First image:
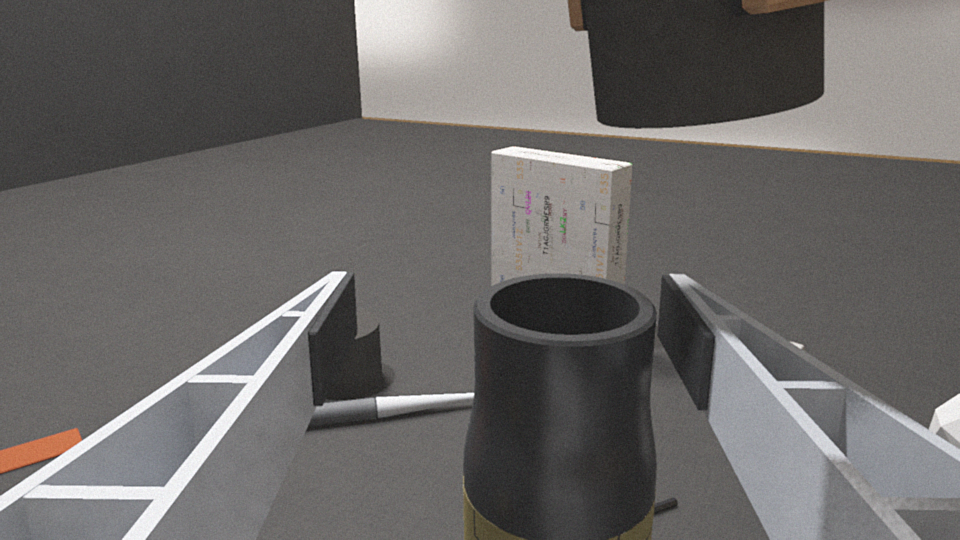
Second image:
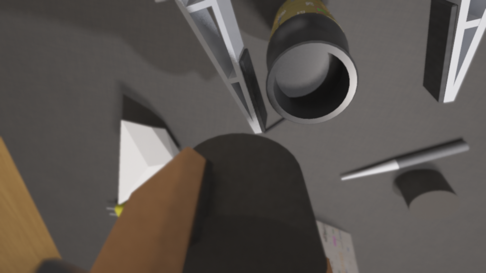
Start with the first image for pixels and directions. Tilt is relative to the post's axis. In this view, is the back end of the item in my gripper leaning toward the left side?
Yes

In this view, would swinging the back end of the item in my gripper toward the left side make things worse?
Yes

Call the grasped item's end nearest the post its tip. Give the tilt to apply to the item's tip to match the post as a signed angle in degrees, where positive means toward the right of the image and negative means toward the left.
-9°

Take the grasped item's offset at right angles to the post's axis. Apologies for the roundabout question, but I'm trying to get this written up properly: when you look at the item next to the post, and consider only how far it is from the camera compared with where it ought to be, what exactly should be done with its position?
Move it closer to the camera

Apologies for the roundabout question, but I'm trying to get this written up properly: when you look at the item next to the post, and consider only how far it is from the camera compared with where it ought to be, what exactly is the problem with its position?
It's too far from the camera

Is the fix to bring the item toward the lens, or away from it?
Toward the lens, 18.1 mm.

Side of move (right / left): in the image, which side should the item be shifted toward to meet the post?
Left
